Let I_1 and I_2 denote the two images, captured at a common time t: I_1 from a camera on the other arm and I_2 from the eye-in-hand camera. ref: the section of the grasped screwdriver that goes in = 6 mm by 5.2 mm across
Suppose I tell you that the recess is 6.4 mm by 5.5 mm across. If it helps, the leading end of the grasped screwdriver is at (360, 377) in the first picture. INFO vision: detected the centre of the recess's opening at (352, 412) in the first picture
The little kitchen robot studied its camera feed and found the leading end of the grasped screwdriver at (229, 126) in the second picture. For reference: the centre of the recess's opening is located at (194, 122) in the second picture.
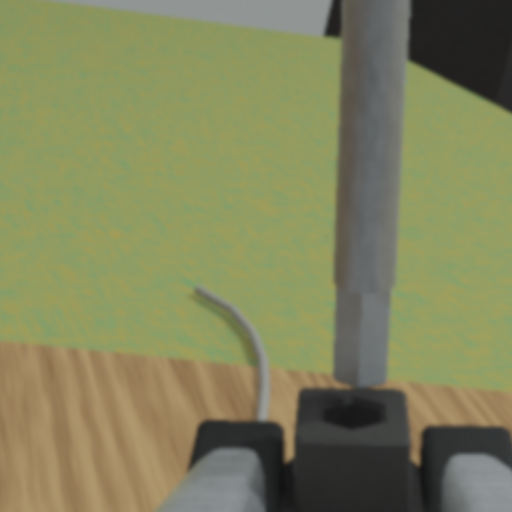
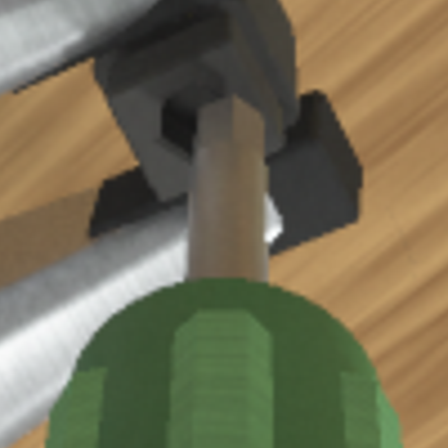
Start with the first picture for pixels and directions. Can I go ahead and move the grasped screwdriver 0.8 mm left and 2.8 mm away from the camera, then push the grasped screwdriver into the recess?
Not yet. That move goes the wrong way. Tilt the grasped screwdriver's back end 2° left, pivoting on its tip. Twist it 4° counterclockwise, as seen from its back end. Shift the grasped screwdriver 0.8 mm left and 2.8 mm towards the camera. Then guide it straight in.
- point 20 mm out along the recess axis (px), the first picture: (351, 212)
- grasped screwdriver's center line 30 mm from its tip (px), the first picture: (372, 77)
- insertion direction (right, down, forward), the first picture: [0.03, 0.97, 0.23]
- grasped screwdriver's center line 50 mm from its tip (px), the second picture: (223, 422)
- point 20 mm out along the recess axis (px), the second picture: (190, 211)
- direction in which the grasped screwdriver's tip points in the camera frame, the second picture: [0.14, -0.39, 0.91]
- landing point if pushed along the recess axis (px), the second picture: (229, 116)
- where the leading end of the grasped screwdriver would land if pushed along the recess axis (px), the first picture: (360, 399)
